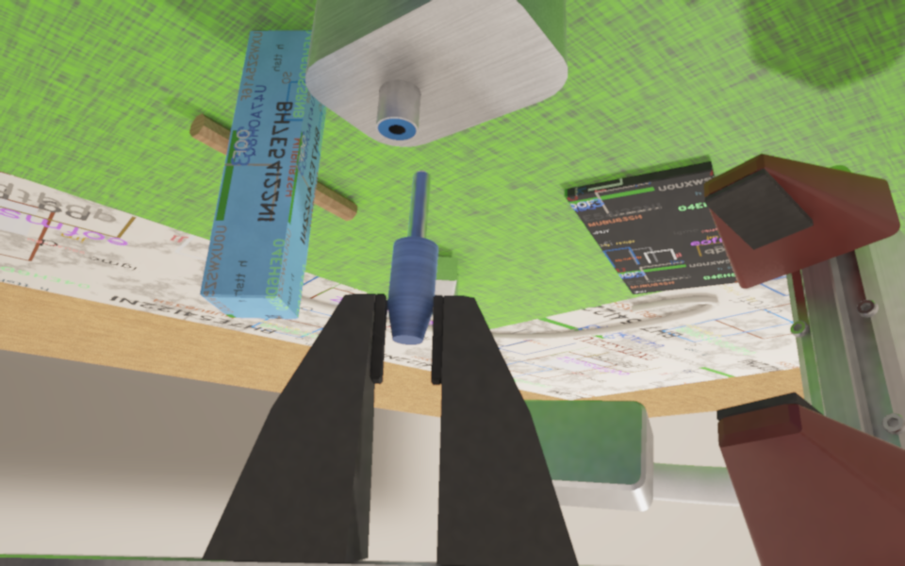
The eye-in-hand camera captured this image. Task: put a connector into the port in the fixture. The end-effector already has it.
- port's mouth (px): (397, 129)
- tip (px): (422, 174)
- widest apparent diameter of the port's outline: 18 px
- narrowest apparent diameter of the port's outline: 10 px
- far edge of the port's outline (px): (396, 134)
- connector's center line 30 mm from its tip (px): (411, 299)
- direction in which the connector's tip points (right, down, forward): [0.06, -0.91, 0.41]
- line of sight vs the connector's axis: 57 degrees
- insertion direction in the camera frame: [0.04, -0.93, 0.35]
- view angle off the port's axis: 57 degrees
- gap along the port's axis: 19.1 mm
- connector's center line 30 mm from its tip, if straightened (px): (413, 302)
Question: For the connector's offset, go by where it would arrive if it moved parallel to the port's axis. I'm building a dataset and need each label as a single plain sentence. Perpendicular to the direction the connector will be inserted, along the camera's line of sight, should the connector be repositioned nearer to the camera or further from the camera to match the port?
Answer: It should be repositioned further from the camera.
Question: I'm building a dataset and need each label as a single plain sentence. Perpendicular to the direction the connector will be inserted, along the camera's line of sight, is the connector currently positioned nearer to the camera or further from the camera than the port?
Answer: It is positioned nearer to the camera.
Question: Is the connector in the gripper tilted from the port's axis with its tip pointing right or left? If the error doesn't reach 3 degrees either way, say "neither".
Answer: neither
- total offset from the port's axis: 14.1 mm
